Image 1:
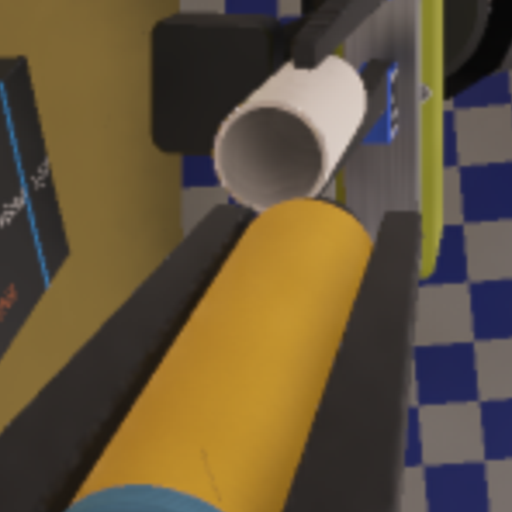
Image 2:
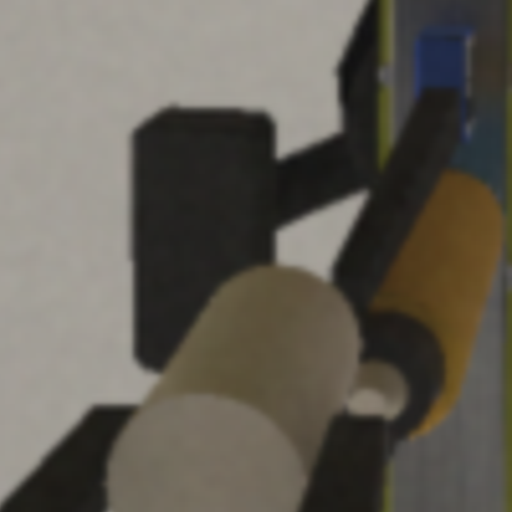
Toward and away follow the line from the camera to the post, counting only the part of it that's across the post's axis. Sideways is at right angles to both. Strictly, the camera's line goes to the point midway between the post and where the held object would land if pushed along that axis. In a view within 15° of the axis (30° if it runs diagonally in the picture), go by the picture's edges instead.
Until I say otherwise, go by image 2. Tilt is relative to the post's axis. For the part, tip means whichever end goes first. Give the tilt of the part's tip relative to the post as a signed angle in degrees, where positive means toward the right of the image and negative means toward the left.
-2°
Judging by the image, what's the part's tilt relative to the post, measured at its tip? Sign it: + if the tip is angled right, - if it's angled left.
-2°
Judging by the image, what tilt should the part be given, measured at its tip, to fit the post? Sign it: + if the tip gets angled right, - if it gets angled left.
2°
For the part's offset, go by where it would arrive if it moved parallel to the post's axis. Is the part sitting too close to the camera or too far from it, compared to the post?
Too close
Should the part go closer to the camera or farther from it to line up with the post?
Farther
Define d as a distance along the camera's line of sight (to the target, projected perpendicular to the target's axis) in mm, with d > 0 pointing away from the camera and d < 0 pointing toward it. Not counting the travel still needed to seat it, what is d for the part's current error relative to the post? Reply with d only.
-3.5
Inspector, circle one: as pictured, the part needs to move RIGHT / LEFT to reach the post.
Right
